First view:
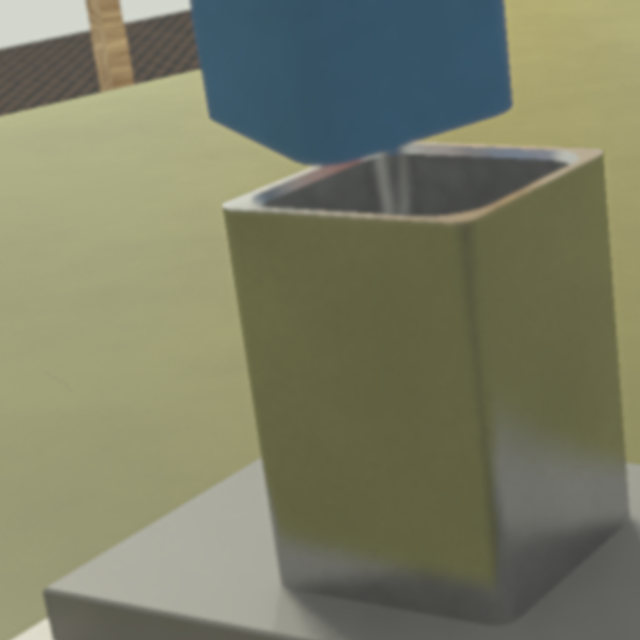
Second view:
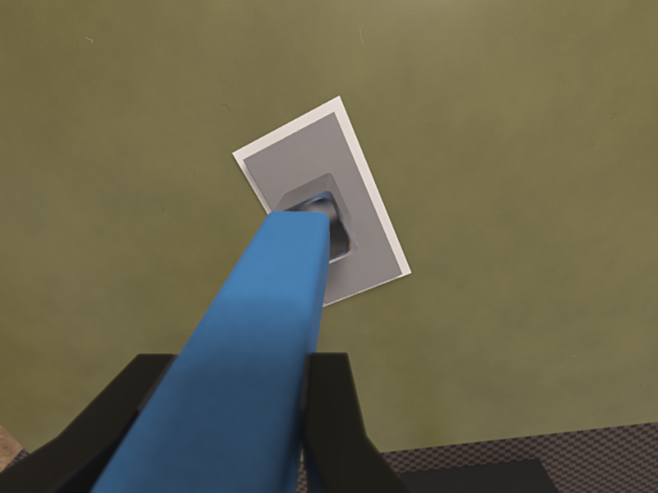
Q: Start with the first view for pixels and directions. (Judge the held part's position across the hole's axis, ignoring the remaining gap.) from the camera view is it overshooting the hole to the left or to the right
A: to the left
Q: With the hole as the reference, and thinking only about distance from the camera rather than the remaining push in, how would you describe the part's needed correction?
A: Further from the camera
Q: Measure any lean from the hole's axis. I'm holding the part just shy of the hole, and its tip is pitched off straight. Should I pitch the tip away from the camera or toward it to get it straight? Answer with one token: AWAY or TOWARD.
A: TOWARD
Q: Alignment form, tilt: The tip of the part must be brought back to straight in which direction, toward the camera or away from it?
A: The tip must be brought back 8° toward the camera.
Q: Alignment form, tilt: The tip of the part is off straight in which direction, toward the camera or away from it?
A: The tip is off straight by 8° away from the camera.
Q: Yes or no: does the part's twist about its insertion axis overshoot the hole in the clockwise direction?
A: Yes
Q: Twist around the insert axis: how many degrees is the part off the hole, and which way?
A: 25°, clockwise
